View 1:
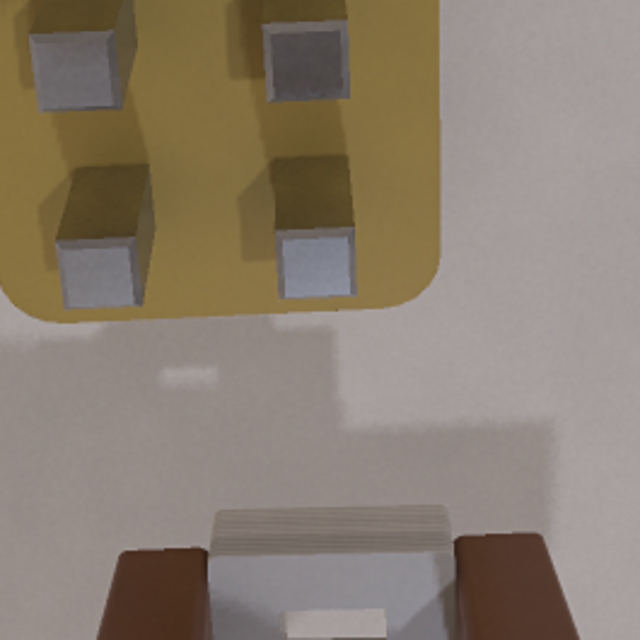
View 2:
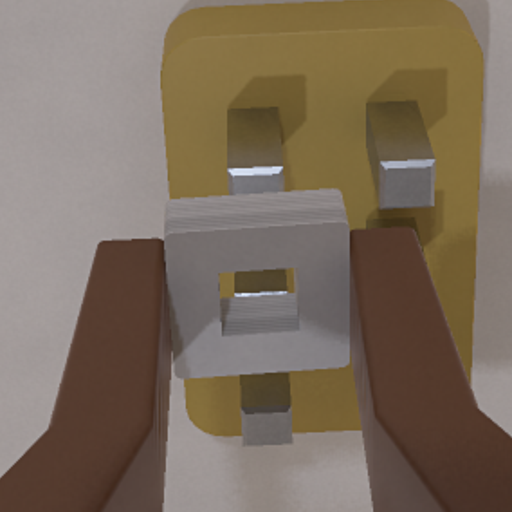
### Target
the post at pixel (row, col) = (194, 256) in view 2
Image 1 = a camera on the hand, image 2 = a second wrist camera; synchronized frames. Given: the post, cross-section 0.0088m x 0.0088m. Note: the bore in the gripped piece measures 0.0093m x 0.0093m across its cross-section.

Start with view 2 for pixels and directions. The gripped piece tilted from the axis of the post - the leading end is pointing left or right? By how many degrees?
Left, 2.0°
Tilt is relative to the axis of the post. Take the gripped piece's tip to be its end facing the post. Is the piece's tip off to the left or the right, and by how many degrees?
The left, 2.0°
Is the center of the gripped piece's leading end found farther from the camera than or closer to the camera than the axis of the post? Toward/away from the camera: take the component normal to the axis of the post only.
Closer
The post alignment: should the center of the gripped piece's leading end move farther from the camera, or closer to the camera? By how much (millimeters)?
Farther, 14.6 mm
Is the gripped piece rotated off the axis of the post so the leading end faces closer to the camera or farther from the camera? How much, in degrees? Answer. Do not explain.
Closer, 0.9°
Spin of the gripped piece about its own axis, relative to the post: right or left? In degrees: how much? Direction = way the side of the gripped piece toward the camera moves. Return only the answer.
Right, 0.2°
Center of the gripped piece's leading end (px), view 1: (335, 598)
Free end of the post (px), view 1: (316, 267)
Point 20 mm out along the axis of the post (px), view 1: (320, 366)
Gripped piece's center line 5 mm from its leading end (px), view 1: (334, 636)
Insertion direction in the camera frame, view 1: [-0.03, -0.42, 0.91]
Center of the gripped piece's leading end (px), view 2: (256, 265)
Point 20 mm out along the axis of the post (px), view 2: (260, 275)
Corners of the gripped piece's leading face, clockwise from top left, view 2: (164, 198), (341, 186), (342, 327), (175, 339)
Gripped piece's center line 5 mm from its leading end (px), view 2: (258, 292)
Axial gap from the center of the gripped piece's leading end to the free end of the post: 36.7 mm
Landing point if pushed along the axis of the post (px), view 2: (250, 113)
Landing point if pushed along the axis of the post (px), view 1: (325, 378)
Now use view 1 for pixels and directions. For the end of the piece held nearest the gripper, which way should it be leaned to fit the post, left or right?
right
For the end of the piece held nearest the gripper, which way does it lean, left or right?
left
